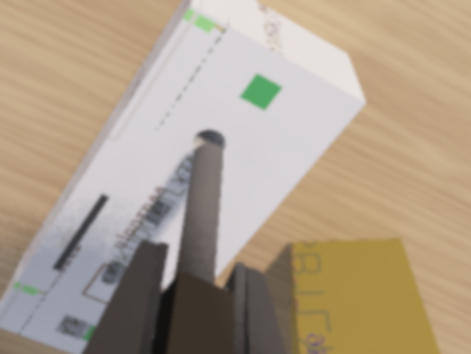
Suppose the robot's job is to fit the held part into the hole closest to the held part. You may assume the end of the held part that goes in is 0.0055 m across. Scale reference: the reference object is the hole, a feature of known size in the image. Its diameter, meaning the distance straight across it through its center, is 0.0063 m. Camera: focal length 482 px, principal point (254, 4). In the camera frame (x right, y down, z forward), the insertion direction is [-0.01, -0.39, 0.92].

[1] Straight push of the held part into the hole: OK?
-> Yes. It's lined up and straight, so guide it straight in.
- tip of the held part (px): (208, 154)
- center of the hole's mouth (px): (209, 143)
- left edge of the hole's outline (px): (192, 141)
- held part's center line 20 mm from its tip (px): (197, 249)
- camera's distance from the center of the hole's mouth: 9.4 cm
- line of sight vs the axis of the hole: 39.3 degrees
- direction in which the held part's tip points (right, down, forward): [-0.01, -0.39, 0.92]
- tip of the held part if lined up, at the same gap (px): (208, 154)
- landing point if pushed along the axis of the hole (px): (210, 142)
